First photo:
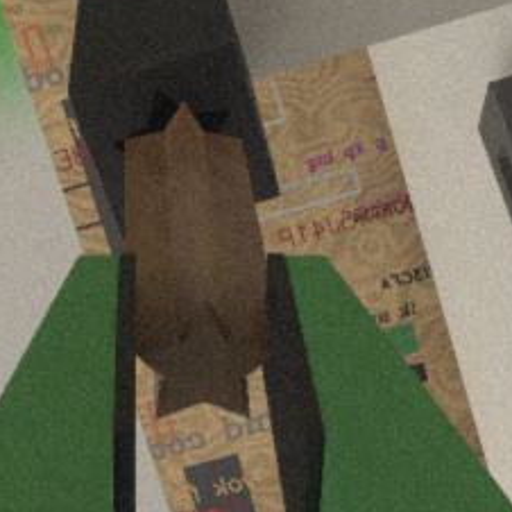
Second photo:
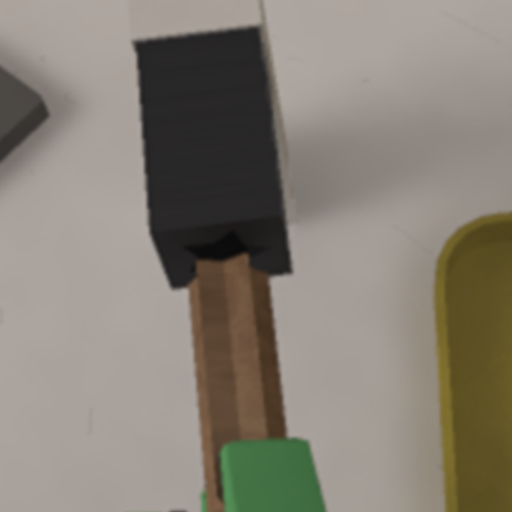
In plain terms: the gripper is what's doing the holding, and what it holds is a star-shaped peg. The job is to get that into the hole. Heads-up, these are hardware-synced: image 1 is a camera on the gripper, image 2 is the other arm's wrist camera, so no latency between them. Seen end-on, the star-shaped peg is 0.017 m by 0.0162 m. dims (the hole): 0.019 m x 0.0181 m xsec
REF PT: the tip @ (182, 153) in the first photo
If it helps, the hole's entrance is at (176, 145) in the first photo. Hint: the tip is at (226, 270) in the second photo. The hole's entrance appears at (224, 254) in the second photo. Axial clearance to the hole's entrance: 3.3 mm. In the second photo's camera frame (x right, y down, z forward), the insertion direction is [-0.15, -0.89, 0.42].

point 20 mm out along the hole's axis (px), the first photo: (182, 210)
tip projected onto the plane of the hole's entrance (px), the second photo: (224, 256)
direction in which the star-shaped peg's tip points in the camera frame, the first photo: [-0.01, -0.39, 0.92]
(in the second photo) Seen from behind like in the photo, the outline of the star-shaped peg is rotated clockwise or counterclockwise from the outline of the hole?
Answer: clockwise
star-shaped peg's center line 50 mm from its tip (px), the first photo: (203, 359)
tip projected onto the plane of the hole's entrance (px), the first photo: (181, 143)
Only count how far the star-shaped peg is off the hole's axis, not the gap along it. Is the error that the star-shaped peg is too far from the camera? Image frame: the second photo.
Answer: Yes
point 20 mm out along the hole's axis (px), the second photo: (233, 340)
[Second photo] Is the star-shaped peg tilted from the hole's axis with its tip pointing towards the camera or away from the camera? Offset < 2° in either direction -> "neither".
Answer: neither
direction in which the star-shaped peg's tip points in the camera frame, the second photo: [-0.15, -0.89, 0.42]
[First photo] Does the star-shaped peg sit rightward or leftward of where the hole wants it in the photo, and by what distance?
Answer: Rightward, 1 mm
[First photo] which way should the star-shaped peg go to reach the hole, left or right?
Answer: left
